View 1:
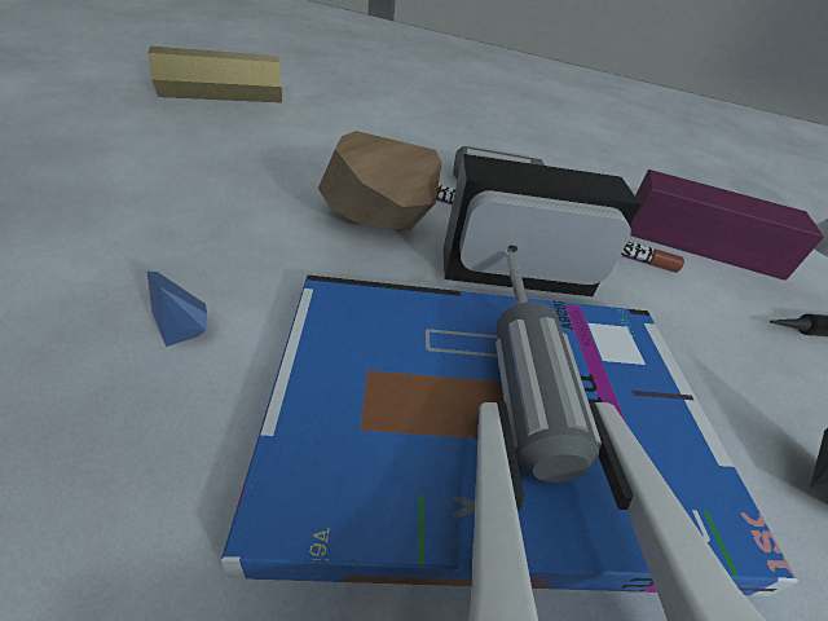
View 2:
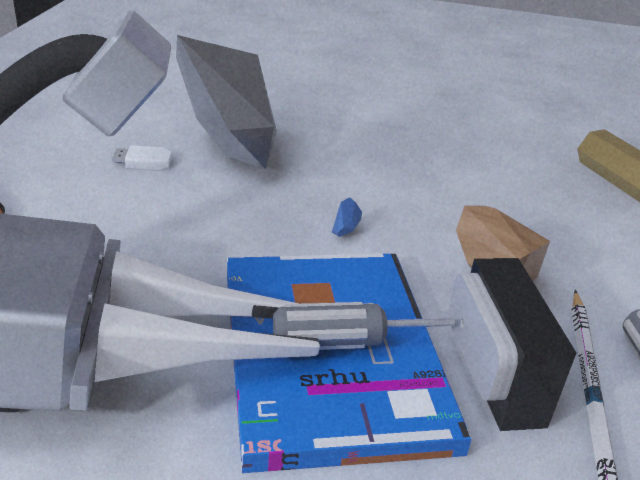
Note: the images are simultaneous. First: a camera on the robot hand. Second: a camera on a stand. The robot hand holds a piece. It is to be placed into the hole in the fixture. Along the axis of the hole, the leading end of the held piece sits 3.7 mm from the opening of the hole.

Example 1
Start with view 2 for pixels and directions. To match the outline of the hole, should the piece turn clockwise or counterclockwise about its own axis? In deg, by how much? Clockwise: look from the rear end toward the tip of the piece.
Can't tell exactly from this view: somewhere between 30° clockwise and 1° counterclockwise. A closer look or another angle would help.
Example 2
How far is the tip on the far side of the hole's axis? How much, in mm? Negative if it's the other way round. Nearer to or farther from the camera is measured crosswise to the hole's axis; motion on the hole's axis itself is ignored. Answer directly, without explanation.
0.7
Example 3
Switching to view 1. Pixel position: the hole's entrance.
(511, 249)
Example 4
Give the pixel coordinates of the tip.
(510, 255)
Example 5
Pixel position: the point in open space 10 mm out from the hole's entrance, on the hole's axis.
(515, 266)
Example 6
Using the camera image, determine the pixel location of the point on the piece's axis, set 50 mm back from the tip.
(534, 358)
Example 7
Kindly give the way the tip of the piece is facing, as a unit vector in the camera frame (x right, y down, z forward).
[0.00, -0.67, 0.74]
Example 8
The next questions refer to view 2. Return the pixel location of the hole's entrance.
(462, 323)
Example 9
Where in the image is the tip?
(454, 321)
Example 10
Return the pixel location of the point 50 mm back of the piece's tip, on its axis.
(348, 325)
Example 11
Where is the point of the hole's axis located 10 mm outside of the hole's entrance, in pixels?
(441, 323)
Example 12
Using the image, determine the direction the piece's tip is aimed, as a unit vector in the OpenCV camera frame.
[0.99, -0.01, 0.16]
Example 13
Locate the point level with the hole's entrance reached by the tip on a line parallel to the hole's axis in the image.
(461, 321)
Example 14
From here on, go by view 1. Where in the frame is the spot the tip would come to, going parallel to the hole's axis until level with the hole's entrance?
(509, 249)
